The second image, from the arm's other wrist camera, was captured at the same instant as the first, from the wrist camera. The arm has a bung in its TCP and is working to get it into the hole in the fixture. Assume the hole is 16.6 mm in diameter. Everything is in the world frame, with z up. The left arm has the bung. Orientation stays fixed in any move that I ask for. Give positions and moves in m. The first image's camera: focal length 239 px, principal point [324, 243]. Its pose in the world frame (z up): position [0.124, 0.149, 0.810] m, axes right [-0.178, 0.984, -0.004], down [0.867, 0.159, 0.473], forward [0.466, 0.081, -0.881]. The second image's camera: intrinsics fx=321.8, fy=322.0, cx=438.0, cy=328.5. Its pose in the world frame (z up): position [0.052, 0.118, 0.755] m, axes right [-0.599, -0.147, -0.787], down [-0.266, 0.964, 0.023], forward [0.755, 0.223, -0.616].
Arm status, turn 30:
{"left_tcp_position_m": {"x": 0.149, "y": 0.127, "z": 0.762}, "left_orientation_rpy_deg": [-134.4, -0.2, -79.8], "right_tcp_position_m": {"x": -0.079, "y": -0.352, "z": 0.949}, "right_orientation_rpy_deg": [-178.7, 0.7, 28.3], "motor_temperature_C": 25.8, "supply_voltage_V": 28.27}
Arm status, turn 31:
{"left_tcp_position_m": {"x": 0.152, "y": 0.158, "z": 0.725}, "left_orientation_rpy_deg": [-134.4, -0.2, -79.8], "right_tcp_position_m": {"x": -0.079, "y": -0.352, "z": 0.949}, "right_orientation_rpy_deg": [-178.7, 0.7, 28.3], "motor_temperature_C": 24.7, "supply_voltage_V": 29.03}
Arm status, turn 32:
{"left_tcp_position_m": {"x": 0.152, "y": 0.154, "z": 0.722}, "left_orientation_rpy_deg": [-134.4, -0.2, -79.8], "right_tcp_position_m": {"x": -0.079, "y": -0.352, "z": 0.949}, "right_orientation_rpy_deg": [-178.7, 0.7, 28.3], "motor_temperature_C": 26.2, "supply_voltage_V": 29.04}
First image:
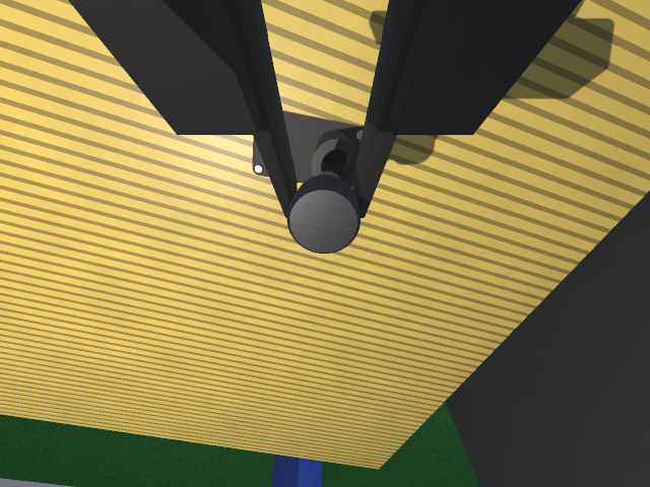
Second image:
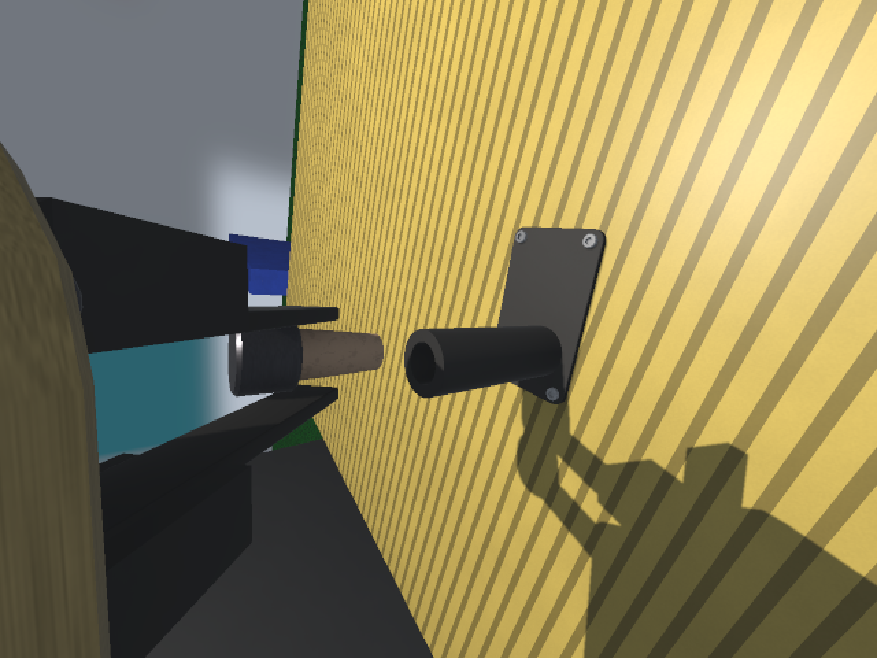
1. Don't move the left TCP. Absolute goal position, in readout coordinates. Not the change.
{"x": 0.152, "y": 0.154, "z": 0.722}
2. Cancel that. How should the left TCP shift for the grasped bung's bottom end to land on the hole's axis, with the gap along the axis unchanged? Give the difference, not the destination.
{"x": -0.006, "y": 0.004, "z": 0.000}
